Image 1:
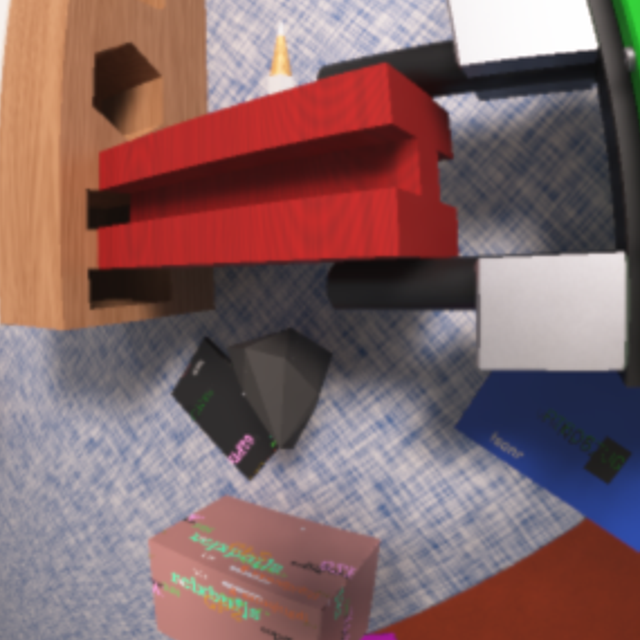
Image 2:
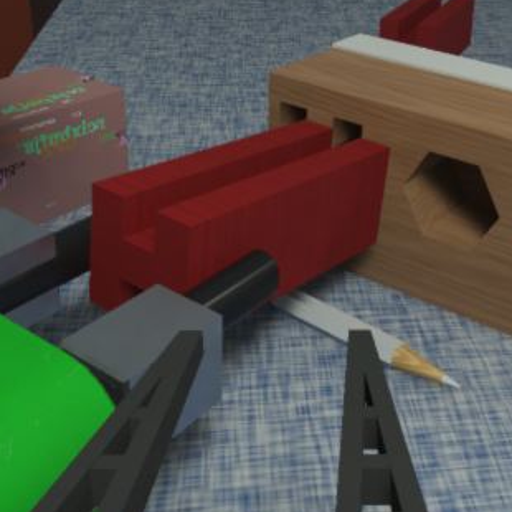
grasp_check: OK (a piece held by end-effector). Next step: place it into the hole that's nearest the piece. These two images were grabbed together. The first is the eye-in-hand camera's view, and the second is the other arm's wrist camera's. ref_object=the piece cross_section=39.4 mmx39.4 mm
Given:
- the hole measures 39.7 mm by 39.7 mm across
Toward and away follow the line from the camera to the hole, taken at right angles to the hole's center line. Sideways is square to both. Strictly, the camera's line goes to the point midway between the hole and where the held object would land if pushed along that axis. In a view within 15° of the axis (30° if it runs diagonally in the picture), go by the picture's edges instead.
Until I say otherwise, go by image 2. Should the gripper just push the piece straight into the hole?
No. Swing the piece's rear end 5° down in the image and 4° farther from the camera, pivoting on its tip. Shift the piece 12 mm up in the image and 7 mm farther from the camera. Then guide it straight in.
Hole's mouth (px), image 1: (131, 249)
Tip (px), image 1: (144, 213)
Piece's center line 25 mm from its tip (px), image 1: (191, 205)
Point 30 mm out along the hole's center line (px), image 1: (195, 243)
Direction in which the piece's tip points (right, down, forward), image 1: [-0.75, 0.02, 0.66]
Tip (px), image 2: (341, 180)
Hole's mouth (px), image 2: (318, 159)
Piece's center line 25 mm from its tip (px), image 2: (302, 196)
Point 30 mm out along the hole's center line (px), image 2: (270, 185)
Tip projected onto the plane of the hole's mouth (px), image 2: (344, 178)
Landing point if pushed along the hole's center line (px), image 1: (139, 213)
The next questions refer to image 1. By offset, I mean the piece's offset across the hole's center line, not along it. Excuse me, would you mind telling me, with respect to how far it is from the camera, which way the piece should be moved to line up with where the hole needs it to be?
Nearer the camera
